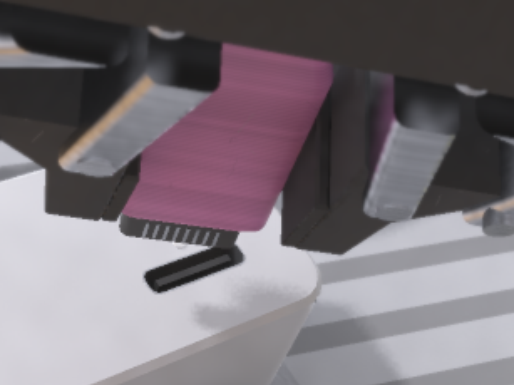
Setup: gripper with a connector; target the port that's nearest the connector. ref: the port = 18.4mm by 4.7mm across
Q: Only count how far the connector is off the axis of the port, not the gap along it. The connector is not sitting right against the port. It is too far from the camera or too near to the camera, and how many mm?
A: Too near to the camera, by 7.5 mm.
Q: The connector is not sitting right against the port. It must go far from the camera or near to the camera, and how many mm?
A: Far from the camera, by 7.5 mm.
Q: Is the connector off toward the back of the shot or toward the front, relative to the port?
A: Toward the front
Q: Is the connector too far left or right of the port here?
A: left
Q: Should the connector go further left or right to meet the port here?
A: right
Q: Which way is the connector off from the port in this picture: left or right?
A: left
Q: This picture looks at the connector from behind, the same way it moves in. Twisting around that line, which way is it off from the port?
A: Clockwise.
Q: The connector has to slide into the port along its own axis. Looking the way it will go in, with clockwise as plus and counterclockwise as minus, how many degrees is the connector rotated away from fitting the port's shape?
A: +31°
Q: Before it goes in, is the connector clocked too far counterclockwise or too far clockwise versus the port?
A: clockwise
